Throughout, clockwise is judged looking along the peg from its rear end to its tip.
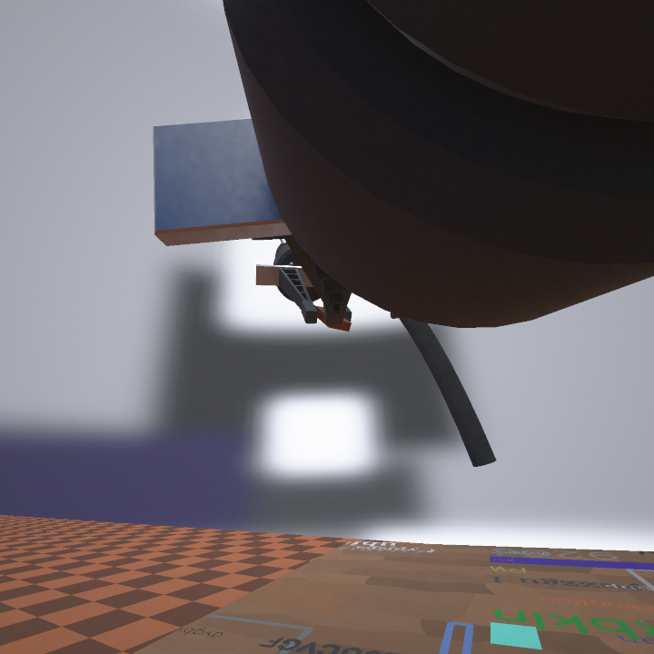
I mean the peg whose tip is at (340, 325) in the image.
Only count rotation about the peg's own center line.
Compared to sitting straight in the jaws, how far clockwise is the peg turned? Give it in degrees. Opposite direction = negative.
-13

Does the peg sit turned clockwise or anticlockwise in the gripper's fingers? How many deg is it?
Anticlockwise, 13 degrees
